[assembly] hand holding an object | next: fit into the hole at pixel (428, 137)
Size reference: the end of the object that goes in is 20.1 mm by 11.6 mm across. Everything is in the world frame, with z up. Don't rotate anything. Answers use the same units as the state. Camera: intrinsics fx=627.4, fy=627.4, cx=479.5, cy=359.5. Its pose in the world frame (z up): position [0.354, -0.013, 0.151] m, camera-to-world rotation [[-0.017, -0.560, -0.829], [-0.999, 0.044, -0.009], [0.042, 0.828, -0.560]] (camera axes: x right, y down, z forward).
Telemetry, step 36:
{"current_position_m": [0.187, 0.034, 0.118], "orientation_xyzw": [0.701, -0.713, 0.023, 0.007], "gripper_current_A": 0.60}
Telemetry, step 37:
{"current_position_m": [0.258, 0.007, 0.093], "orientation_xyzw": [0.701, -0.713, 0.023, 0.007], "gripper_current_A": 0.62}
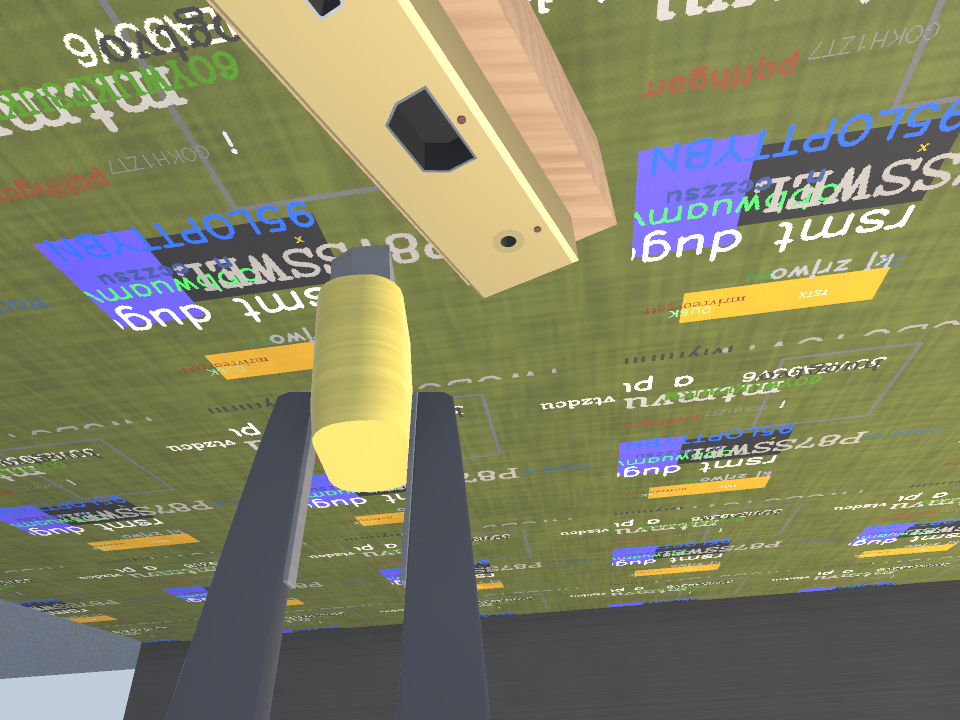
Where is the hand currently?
[0.258, 0.007, 0.093]

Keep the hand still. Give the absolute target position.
[0.258, 0.007, 0.093]

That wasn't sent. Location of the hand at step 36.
[0.187, 0.034, 0.118]
